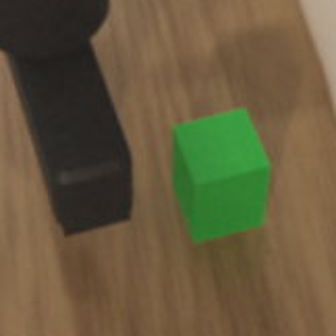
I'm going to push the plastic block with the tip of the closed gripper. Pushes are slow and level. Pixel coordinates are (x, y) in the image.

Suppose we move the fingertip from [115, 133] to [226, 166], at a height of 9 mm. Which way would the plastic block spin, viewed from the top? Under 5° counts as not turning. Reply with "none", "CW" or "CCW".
CW
